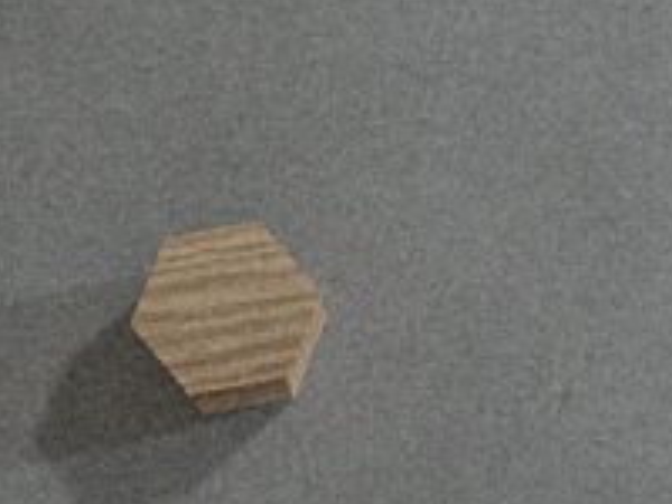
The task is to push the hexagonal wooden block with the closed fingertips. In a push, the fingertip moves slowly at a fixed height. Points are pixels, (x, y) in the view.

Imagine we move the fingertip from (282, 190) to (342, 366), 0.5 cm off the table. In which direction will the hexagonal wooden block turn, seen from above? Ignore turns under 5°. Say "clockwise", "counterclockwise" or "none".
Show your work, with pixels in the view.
In the view, it goes mostly down.
The center of mass is at (231, 319). Projected to the push's height, it's at (235, 326).
The push's line passes right of the center of mass.
Pushing down, right of the center of mass, turns it clockwise.
Answer: clockwise
